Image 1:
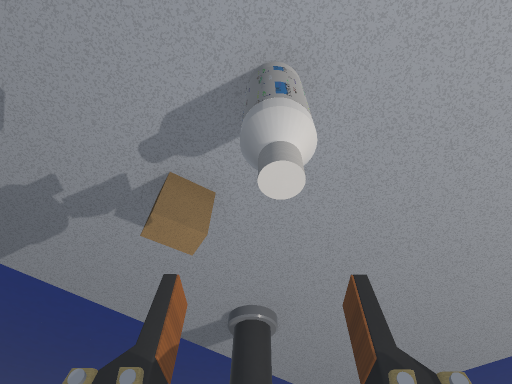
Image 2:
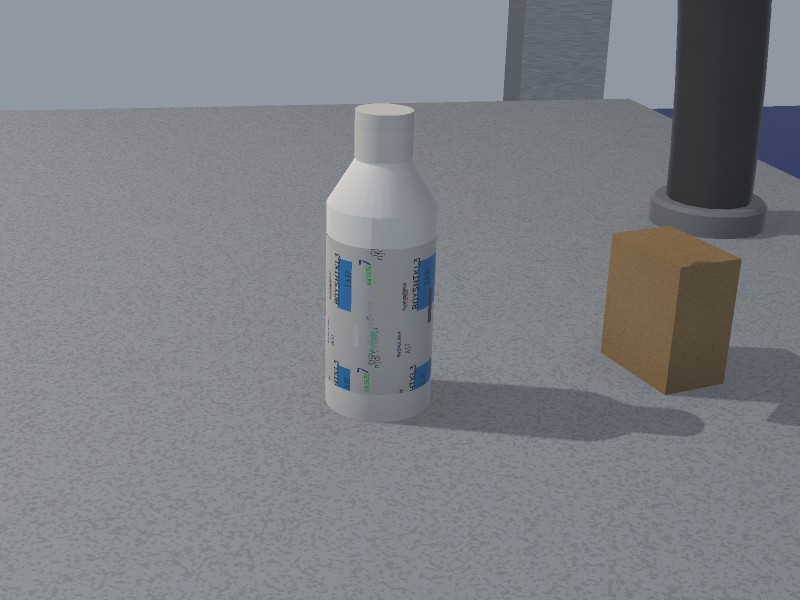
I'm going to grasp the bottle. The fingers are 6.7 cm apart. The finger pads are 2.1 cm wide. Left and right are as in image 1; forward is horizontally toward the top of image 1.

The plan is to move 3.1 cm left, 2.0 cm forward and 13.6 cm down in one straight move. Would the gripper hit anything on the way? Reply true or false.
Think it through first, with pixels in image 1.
Path of the gripper's tip: (264, 290) to (221, 111)
Height above the table: 22.1 cm to 8.4 cm
After 7.3 cm, a finger hits the bottle at (293, 187).
Answer: true

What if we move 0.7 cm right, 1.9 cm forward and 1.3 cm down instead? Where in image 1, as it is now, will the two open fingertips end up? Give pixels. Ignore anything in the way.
(200, 234) and (364, 234)

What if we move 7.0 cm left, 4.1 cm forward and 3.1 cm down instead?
(16, 165) and (176, 164)

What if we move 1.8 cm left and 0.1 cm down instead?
(141, 288) and (302, 288)
